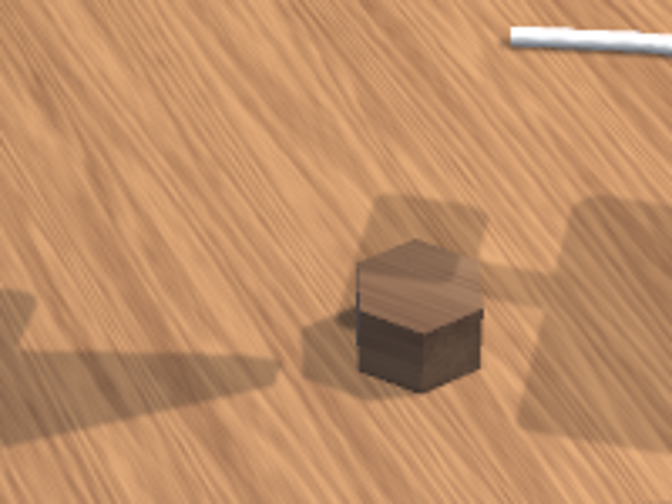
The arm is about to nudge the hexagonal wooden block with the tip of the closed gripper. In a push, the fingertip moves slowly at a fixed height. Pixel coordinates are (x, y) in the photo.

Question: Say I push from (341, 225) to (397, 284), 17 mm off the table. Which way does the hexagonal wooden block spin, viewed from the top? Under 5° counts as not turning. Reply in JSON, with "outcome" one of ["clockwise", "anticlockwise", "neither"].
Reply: {"outcome": "neither"}
